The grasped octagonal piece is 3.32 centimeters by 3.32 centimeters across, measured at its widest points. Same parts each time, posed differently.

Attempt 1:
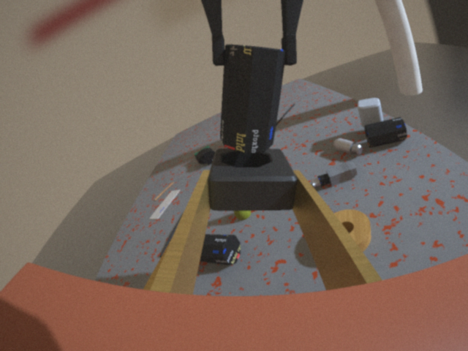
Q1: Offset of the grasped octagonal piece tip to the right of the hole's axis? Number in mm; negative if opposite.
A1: 0.2
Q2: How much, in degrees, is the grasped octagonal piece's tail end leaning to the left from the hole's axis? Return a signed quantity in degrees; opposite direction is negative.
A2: -5
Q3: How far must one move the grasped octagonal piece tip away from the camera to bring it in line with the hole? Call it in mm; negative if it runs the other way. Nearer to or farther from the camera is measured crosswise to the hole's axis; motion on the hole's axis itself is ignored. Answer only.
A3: -0.1
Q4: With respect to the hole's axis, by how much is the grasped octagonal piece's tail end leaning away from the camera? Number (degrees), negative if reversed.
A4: -8
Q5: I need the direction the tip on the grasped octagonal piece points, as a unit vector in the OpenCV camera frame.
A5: [-0.07, 0.84, 0.54]

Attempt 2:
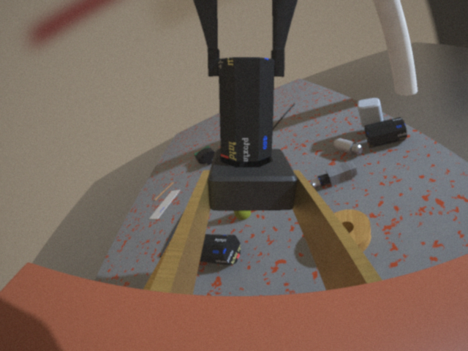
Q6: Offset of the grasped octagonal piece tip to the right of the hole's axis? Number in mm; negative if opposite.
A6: 0.0
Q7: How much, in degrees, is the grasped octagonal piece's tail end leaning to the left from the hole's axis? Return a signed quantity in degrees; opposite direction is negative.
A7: 0
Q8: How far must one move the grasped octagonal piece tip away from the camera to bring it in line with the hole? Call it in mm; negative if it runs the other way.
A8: 0.0
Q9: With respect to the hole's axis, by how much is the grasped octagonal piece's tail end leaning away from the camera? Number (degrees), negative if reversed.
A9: 0
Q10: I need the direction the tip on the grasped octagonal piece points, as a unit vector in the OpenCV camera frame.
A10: [0.01, 0.91, 0.42]

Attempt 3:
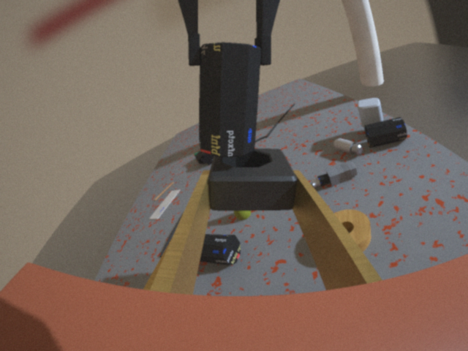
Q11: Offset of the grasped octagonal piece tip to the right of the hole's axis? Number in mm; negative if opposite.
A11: -12.9
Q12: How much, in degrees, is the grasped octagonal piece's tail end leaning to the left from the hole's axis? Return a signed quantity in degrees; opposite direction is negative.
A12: -3
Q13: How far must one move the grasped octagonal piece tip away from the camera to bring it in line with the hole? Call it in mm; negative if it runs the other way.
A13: 9.7
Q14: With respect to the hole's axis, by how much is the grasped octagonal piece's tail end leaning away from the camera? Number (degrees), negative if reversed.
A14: 0
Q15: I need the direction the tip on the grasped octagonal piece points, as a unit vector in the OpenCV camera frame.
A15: [-0.04, 0.91, 0.42]

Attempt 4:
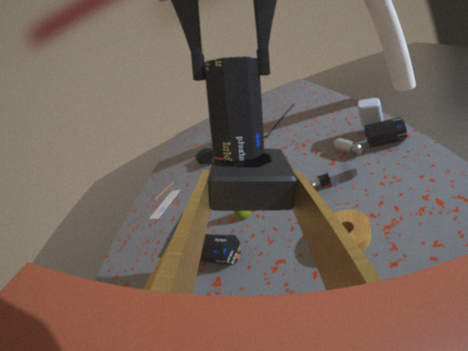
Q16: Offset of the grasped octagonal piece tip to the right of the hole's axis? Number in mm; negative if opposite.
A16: -5.4
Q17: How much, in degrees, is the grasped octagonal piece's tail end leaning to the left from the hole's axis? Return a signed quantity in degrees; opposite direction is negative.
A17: 4
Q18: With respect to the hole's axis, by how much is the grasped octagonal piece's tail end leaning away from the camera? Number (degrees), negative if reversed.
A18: 3
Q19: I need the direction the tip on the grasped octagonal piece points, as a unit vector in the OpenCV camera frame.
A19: [0.08, 0.93, 0.37]

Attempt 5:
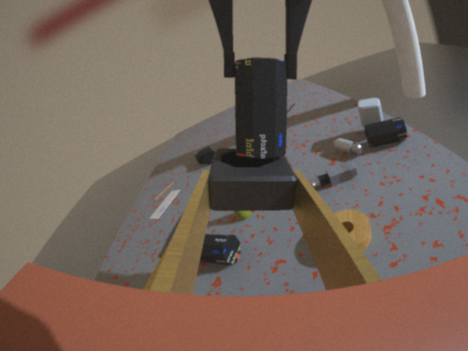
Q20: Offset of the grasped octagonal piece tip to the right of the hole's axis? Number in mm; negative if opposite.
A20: 9.7
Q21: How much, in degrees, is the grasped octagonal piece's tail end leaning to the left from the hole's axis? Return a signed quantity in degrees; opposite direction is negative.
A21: 1
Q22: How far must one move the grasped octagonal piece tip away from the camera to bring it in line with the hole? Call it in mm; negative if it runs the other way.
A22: -3.2
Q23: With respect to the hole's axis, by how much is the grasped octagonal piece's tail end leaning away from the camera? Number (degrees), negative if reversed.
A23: 7
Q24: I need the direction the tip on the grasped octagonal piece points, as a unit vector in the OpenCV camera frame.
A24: [0.01, 0.95, 0.32]

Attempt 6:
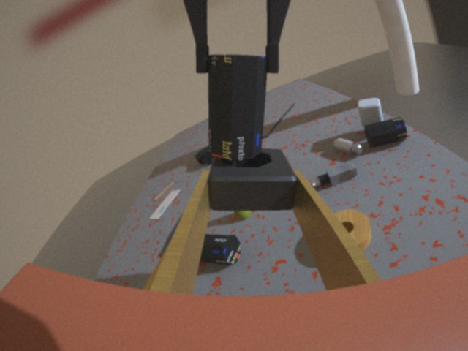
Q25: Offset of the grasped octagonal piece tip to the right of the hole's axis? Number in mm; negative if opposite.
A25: -7.7
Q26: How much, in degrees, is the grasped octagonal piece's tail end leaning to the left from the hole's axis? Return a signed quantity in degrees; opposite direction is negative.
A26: -2
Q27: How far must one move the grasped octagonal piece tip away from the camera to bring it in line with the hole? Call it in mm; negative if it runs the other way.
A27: 0.4
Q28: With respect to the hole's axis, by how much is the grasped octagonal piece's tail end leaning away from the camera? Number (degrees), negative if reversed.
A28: -4
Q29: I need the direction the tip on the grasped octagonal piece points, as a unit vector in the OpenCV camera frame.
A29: [-0.03, 0.87, 0.49]

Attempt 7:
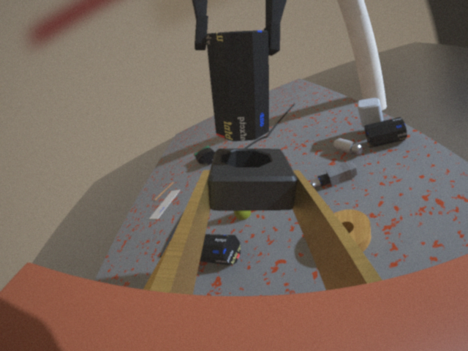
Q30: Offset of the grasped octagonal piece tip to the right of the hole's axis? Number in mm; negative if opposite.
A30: -2.8
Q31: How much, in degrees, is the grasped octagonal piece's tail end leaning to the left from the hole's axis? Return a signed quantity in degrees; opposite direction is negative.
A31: 3
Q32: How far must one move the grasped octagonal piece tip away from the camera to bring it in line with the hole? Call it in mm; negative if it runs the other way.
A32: 1.2
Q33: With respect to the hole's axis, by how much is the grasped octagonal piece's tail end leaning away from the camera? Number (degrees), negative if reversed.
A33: -11
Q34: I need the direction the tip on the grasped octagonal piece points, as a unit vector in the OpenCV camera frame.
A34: [0.06, 0.81, 0.59]

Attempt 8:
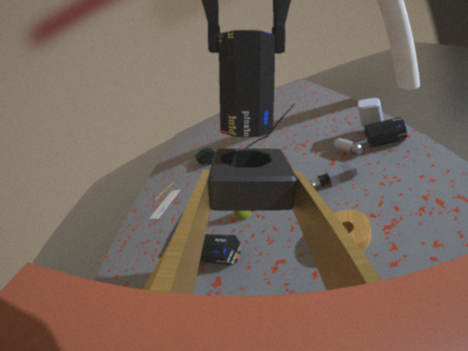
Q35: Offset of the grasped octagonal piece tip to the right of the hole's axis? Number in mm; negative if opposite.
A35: 0.0
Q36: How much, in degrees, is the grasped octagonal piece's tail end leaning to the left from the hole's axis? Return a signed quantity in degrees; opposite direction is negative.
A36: 0
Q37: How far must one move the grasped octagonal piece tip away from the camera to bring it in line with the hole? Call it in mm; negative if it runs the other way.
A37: 0.0
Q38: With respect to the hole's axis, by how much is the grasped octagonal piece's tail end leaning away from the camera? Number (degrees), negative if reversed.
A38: 0
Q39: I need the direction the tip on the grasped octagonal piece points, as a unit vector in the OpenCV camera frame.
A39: [0.01, 0.91, 0.42]
